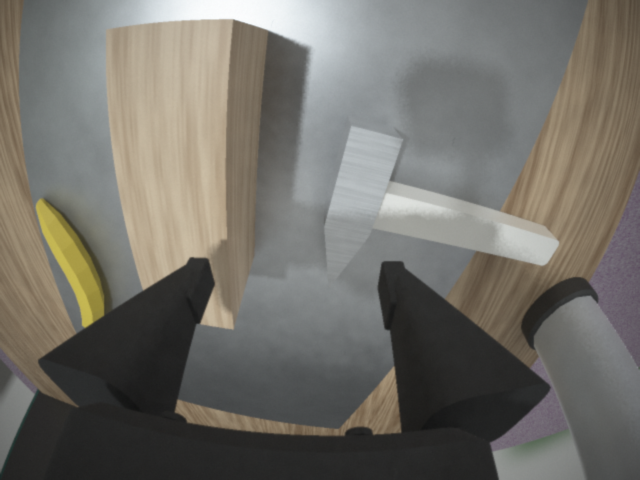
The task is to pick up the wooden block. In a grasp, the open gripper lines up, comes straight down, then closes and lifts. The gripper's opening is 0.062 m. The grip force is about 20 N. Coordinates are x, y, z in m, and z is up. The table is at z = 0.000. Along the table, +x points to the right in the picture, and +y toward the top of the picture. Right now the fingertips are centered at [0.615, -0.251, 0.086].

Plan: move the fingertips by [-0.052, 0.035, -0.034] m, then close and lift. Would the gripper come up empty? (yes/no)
no
